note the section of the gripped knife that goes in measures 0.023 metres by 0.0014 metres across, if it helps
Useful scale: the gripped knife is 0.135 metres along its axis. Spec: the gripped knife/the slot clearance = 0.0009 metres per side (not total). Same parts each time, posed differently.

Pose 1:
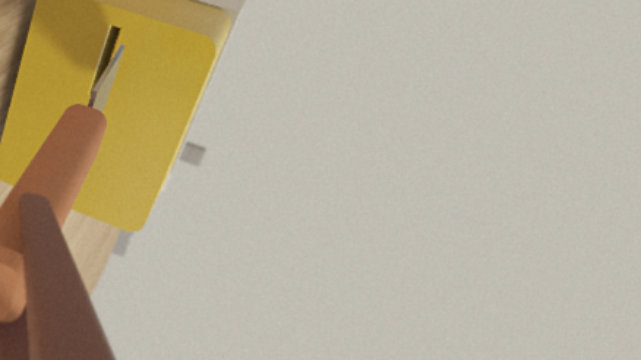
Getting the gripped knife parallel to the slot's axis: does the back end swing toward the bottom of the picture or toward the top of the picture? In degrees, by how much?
Up, 2°
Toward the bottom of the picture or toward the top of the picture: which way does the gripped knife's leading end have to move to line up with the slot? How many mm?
Up, 1.3 mm
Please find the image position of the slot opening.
[104, 62]

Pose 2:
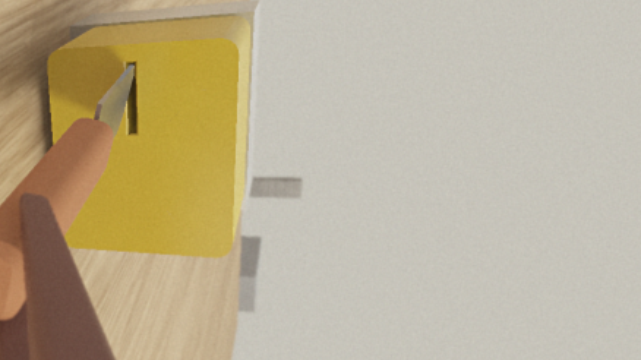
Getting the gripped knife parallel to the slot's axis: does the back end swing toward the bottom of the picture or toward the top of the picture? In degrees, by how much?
0°
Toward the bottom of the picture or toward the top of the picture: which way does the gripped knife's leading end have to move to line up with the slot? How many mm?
Down, 2.1 mm
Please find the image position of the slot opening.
[131, 99]

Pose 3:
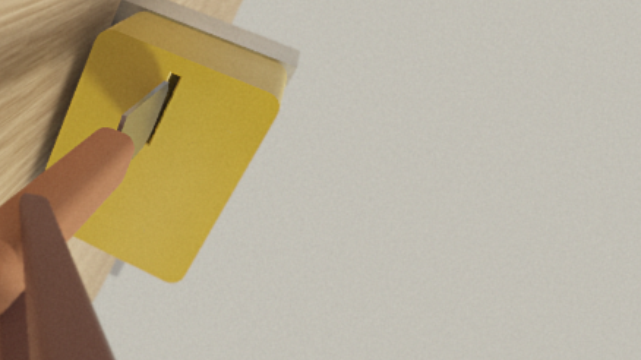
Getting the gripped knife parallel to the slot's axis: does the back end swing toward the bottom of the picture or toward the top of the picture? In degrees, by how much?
Down, 1°
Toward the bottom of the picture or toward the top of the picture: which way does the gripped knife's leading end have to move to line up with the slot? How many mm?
0.0 mm
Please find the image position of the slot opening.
[159, 109]

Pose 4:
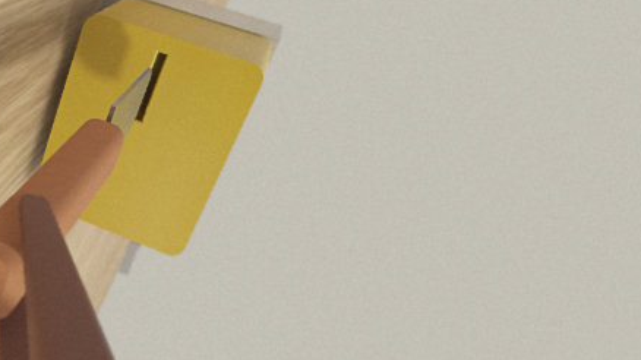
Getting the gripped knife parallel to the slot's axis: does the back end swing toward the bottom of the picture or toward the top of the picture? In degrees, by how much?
0°
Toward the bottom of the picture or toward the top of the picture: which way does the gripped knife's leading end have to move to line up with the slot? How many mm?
0.0 mm
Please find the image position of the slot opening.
[149, 88]

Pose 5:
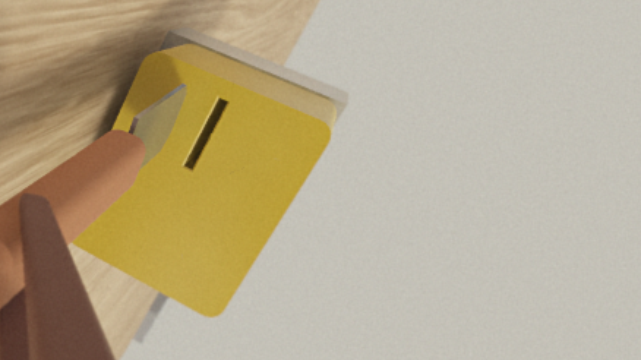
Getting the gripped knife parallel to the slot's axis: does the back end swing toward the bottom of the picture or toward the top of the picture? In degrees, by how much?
Up, 4°
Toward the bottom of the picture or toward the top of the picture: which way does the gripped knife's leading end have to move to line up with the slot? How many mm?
Down, 6.4 mm
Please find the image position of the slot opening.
[205, 134]

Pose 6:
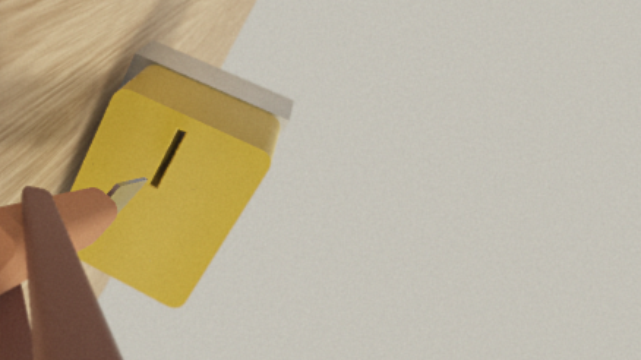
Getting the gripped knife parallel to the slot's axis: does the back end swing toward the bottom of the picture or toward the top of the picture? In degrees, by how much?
Down, 17°
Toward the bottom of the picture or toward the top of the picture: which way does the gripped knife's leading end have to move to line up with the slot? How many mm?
Up, 6.8 mm
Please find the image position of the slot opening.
[167, 159]

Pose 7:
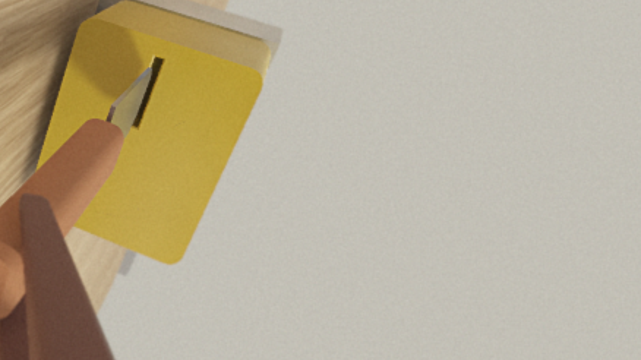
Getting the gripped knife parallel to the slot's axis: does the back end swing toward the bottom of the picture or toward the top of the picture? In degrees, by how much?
0°
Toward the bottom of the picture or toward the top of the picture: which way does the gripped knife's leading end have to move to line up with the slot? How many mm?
Down, 0.1 mm
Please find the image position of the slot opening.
[145, 93]

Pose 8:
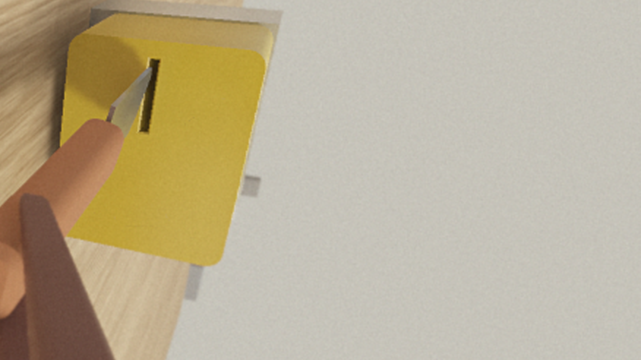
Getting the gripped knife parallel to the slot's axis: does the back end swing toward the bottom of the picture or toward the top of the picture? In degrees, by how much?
0°
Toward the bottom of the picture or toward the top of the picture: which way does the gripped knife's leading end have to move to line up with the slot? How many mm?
Down, 0.2 mm
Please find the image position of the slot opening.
[148, 96]
